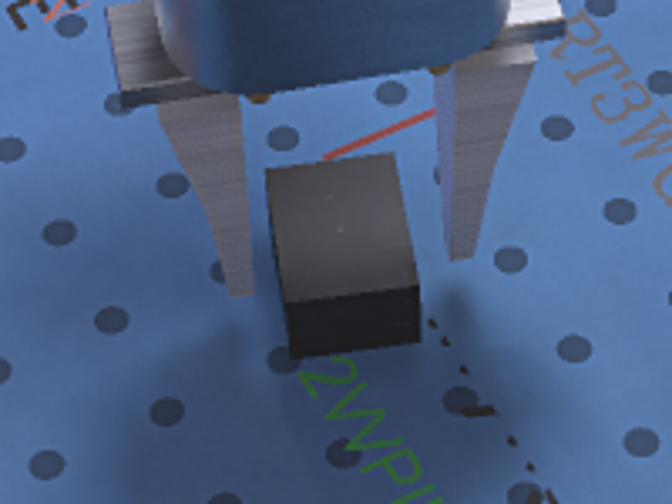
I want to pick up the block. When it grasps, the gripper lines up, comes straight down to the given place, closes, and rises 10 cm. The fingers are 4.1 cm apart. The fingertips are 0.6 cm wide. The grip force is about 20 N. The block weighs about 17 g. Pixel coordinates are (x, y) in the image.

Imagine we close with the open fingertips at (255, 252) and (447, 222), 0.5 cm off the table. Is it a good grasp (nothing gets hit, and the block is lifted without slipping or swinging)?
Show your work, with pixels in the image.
Way in: clear.
The fingers overlap it by 1.4 cm from their tips.
Width at the pads: 2.7 cm
Once gripped, the pads press on it head-on.
Weight: about 17 g
Center of mass: (342, 255), 0.8 cm horizontally from the middle of where it's gripped
The pads can hold that.
Answer: Yes
